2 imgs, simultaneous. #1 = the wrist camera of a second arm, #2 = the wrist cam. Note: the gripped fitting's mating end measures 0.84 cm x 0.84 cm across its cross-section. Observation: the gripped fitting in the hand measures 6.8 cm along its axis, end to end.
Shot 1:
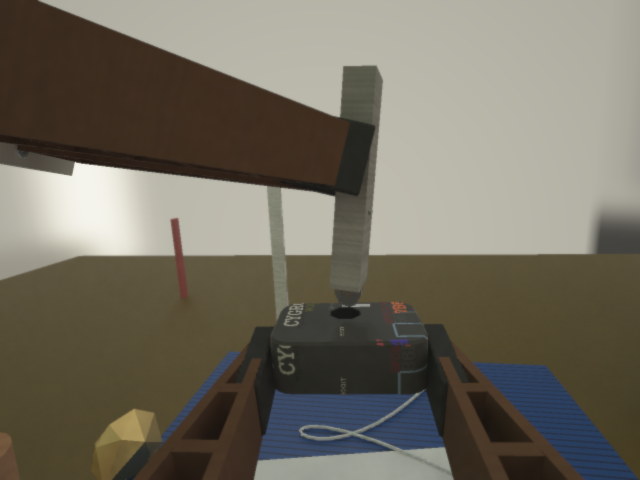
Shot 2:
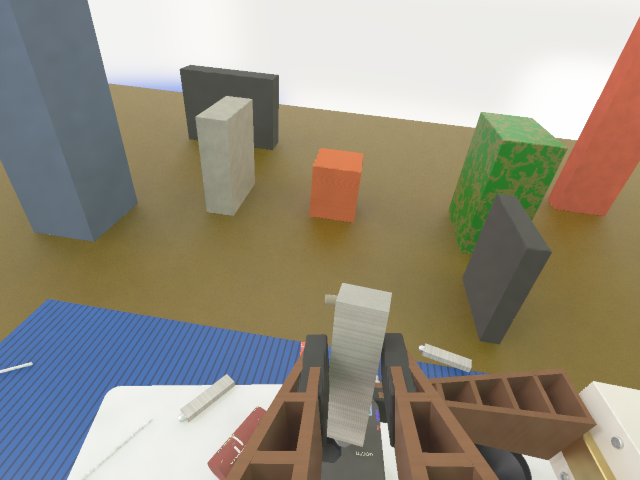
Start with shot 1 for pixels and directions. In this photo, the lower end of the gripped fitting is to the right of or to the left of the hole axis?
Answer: right
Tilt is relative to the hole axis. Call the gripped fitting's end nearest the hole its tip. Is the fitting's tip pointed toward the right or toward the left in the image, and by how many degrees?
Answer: Toward the left, 6°
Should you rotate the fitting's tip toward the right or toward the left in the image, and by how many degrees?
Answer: Toward the right, 6°
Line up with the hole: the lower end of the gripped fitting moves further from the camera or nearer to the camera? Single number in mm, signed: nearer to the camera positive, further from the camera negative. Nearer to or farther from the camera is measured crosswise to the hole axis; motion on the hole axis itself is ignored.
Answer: -4.9
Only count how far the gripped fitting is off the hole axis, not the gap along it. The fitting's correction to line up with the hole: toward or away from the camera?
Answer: Away
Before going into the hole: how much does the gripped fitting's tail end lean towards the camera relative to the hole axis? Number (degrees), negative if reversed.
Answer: -1
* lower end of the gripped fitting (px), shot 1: (347, 303)
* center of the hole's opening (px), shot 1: (345, 312)
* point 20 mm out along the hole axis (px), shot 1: (343, 254)
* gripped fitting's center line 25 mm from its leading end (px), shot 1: (353, 225)
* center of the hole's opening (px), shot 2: (328, 448)
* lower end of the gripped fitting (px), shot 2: (343, 440)
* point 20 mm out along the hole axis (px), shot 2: (334, 420)
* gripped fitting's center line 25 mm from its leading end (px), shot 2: (349, 396)
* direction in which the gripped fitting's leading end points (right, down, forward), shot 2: [-0.05, 0.87, 0.50]
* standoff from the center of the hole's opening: 5.3 mm
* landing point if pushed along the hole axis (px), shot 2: (341, 446)
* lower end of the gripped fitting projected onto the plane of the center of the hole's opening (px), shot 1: (348, 318)
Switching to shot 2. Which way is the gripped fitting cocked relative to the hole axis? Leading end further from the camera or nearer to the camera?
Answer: nearer
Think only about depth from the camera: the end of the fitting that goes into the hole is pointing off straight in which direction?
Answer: Toward the camera
